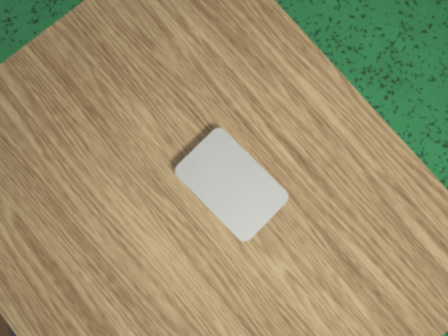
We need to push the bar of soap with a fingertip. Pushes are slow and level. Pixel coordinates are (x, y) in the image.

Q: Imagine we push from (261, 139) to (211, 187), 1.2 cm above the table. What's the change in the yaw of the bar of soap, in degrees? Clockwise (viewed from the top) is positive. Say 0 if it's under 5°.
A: -35
